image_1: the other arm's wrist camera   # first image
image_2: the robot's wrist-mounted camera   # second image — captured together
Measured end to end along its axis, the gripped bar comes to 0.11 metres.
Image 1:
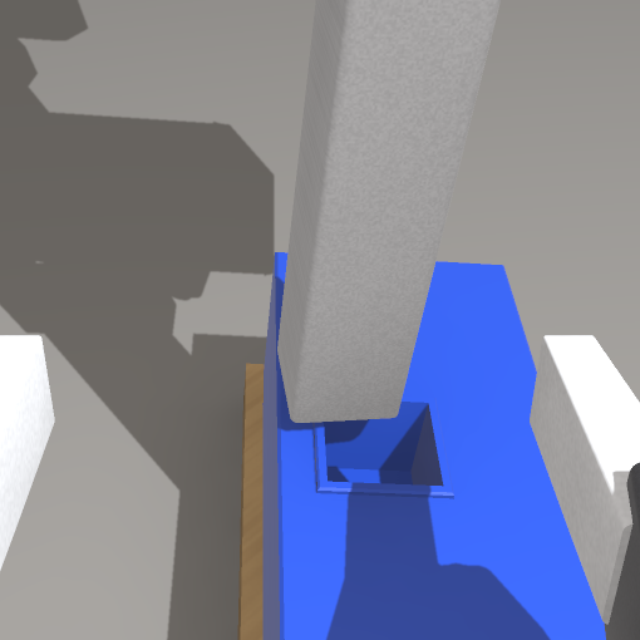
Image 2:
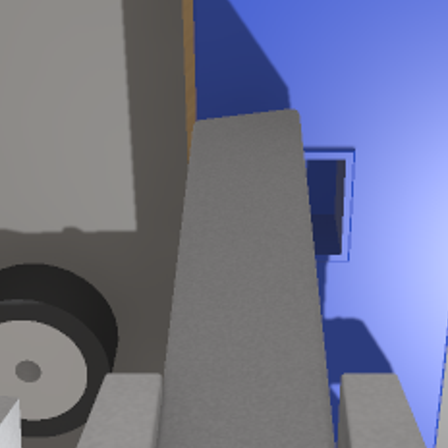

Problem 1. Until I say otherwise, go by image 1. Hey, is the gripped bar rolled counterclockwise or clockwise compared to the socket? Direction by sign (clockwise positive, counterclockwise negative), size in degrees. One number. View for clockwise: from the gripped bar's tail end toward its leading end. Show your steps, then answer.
Across its leading end, its midline runs from x=283, y=382 to x=387, y=377
Matched to the socket, that would run from x=282, y=377 to x=388, y=382
So it's rolled about 7° counterclockwise
Answer: -7
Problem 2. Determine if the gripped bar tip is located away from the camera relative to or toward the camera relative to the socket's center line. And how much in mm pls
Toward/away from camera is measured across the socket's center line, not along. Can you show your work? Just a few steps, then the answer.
Image 1: leading end at x=336, y=380, socket at x=380, y=440
Image 2: leading end at x=252, y=164, socket at x=292, y=208
Let g be the gap along the axis, d the offset away from image 1's camera, and s the offset to the right in image 1
s ≈ -10.1 mm
In image 1 it looks 9.1 mm out along the axis: 0.69 g + 0.72 d + 0.03 s = 9.1
In image 2 it looks -8.9 mm out along the axis: 0.4 g - 0.87 d + 0.27 s = -8.9
Solving: g = 4.2 mm, d = 9.0 mm
Answer: away, 9.0 mm
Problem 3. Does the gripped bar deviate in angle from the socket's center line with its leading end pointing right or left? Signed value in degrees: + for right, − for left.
-1
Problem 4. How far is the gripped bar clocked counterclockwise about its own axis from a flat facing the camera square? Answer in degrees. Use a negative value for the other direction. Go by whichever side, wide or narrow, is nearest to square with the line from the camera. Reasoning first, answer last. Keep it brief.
Across its leading end, its midline runs from x=283, y=382 to x=387, y=377
Square to the camera, that would run from x=283, y=370 to x=388, y=389
So it's rolled about 18° counterclockwise
Answer: +18
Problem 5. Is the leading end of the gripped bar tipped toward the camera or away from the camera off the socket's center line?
away
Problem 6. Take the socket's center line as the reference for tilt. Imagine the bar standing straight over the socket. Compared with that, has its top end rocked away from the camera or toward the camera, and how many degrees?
Toward the camera, 2 degrees.
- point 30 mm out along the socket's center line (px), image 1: x=407, y=314
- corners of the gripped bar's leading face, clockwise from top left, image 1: x=276, y=344, x=376, y=340, x=399, y=417, x=291, y=423
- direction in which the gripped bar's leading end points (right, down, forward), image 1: [-0.09, 0.72, 0.69]
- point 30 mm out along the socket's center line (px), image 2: x=298, y=277
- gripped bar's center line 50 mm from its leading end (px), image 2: x=252, y=300
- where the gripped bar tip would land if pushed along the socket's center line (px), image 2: x=252, y=156
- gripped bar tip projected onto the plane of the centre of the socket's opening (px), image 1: x=333, y=396
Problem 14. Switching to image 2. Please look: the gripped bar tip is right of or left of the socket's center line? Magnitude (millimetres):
left, 7.4 mm
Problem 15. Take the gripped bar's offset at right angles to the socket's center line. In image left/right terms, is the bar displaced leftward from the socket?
Yes
